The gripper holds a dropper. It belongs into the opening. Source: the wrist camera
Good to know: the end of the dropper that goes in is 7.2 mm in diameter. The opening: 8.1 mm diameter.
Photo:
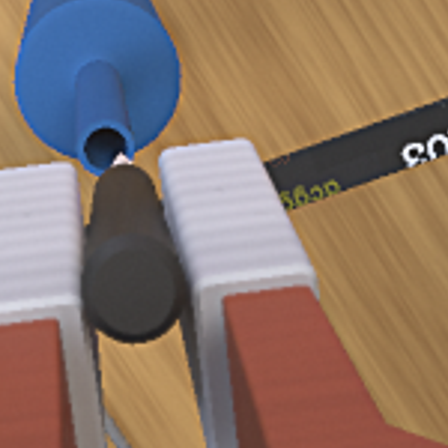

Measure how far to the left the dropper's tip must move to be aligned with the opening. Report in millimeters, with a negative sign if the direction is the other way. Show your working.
Tip at (121, 158), opening at (105, 148)
Gap along the axis ≈ 3.7 mm
Pushed straight in, it lands at (120, 152)
Its miss has a component of 13.9 px to the right
Scale that way ≈ 5.41 px/mm
Offset = 13.9 / 5.41 = 2.6 mm
=> 2.6

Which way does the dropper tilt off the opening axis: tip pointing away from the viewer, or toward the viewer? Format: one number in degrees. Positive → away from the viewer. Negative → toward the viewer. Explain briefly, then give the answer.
Tip at (121, 158)
50 mm back along its center line: (124, 191)
If it were straight, that would be at (139, 268)
The difference has a component of 74.8 px toward the viewer
At about 7.28 px/mm, that's 74.8 / 7.28 = 10.3 mm
Its rear end leans asin(10.3 / 50) = 12° that way, so its tip points away from the viewer
=> 12

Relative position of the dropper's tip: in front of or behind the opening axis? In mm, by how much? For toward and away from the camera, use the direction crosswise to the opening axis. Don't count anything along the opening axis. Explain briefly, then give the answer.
Tip at (121, 158), opening at (105, 148)
Gap along the axis ≈ 3.7 mm
Pushed straight in, it lands at (120, 152)
Its miss has a component of 5.5 px away from the viewer
Scale that way ≈ 5.32 px/mm
Offset = 5.5 / 5.32 = 1.0 mm
=> 1.0 mm behind

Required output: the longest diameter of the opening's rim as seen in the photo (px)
44

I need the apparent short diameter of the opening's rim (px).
43

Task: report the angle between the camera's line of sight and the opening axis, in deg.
16

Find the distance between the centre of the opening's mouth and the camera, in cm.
20.1 cm
